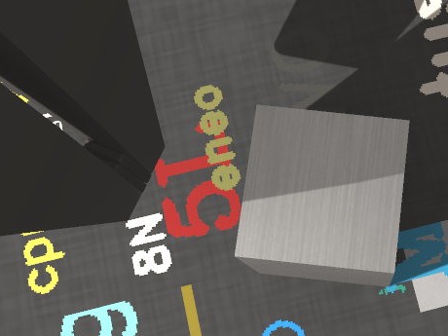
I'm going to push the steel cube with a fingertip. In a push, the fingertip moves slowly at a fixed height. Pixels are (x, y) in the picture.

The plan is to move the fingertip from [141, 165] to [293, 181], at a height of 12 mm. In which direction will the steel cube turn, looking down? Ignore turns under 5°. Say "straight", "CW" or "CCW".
CW
